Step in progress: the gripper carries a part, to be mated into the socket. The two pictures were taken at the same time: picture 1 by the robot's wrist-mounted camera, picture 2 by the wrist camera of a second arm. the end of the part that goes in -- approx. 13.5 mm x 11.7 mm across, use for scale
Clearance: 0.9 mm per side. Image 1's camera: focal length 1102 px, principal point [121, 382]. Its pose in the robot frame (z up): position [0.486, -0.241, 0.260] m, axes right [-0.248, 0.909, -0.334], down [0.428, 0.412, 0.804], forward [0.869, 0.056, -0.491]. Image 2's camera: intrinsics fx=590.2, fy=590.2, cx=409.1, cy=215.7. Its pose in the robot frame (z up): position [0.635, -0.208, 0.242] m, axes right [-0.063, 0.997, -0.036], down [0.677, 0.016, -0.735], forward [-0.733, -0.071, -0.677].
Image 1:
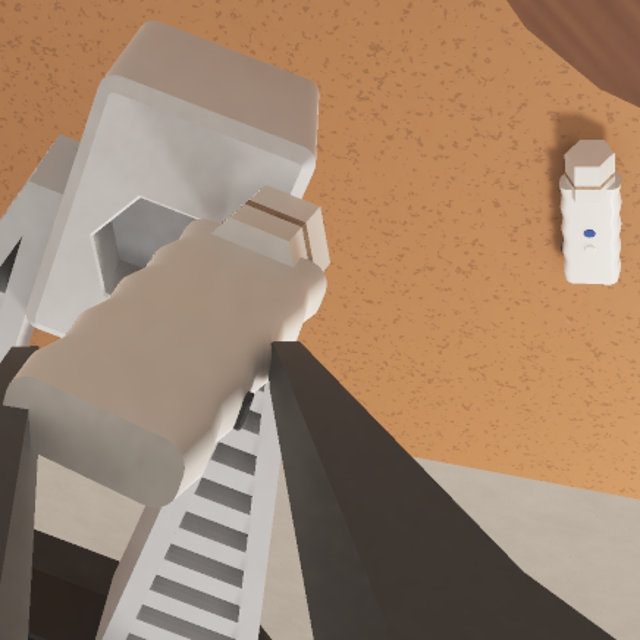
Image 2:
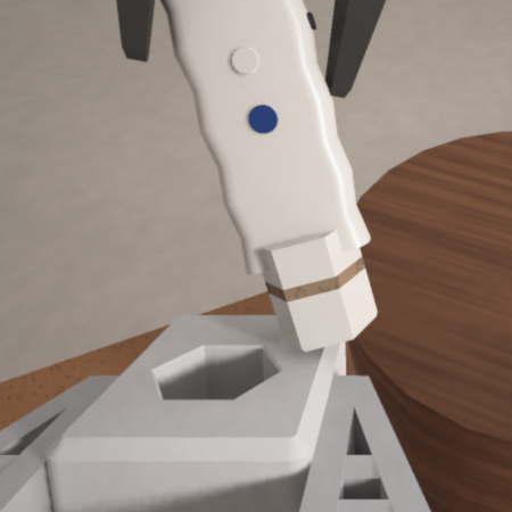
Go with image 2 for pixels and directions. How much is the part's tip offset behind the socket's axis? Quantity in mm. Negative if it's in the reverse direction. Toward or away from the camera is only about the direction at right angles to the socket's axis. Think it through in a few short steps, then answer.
Image 2: tip at [331, 328], socket at [217, 369]
Image 1: tip at [278, 239], socket at [151, 258]
Let g be the gap along the axis, d the offset away from image 2's camera, and s the offset to the right in image 2
s ≈ 14.8 mm
In image 2 it looks 3.3 mm out along the axis: 0.9 g + 0.44 d - 0.05 s = 3.3
In image 1 it looks -7.3 mm out along the axis: 0.41 g - 0.89 d - 0.2 s = -7.3
Solving: g = 1.7 mm, d = 5.7 mm
Answer: 5.7

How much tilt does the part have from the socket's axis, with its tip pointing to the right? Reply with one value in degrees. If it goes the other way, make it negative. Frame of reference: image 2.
14

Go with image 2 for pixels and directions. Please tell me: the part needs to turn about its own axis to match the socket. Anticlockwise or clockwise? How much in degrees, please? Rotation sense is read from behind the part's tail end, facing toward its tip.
clockwise, 4°
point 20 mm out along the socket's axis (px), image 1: [125, 331]
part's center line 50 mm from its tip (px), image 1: [108, 422]
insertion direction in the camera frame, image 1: [0.17, -0.48, 0.86]
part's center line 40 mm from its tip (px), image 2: [243, 35]
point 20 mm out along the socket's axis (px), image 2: [204, 213]
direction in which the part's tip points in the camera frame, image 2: [0.24, 0.94, 0.23]
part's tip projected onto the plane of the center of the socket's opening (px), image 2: [331, 339]
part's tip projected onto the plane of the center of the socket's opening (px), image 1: [279, 234]

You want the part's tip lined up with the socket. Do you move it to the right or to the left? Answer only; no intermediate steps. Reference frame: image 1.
left

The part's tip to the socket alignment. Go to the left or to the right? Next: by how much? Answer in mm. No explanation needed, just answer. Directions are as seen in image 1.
left, 14.2 mm
